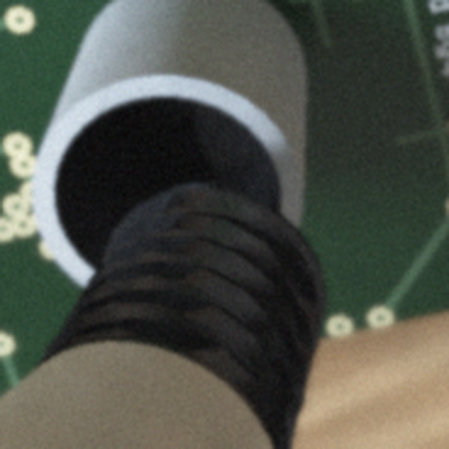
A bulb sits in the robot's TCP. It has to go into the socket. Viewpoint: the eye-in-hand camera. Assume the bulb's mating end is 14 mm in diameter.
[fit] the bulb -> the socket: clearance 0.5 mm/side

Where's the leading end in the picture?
[218, 280]

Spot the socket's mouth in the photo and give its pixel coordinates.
[167, 198]

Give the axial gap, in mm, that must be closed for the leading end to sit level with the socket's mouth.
6 mm

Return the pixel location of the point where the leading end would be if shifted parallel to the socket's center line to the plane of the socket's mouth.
[226, 216]

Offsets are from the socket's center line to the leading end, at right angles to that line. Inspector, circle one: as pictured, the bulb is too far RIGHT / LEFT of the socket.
Right

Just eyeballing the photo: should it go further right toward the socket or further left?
It should go further left.

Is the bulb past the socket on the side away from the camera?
Yes

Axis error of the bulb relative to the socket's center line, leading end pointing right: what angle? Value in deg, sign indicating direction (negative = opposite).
10.8
